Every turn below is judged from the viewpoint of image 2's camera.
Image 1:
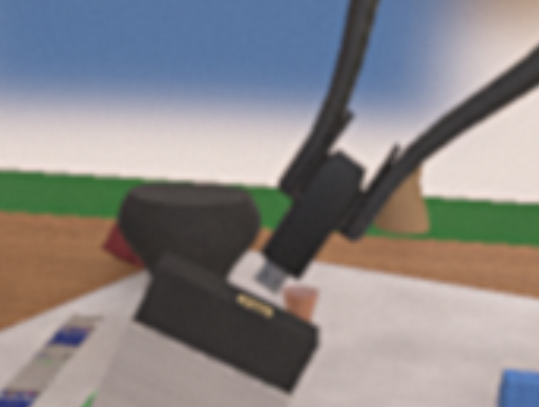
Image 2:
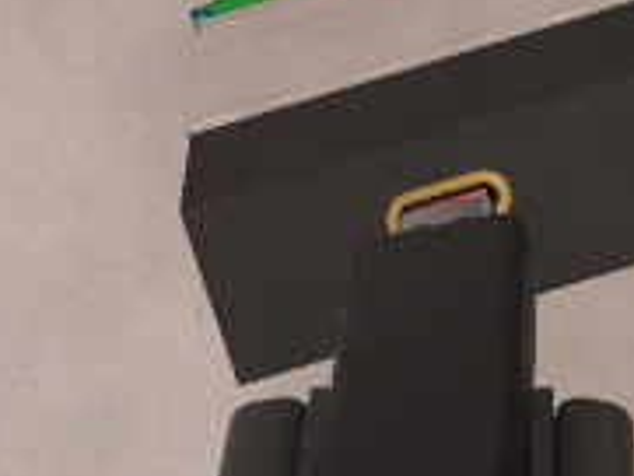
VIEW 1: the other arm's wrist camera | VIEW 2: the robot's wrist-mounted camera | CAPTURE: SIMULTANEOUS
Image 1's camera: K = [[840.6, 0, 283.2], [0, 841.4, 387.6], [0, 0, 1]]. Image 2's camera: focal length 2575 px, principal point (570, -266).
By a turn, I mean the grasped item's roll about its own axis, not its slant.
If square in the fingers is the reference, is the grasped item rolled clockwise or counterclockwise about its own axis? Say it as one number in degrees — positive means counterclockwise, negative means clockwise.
13.4
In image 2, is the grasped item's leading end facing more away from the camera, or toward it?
Away
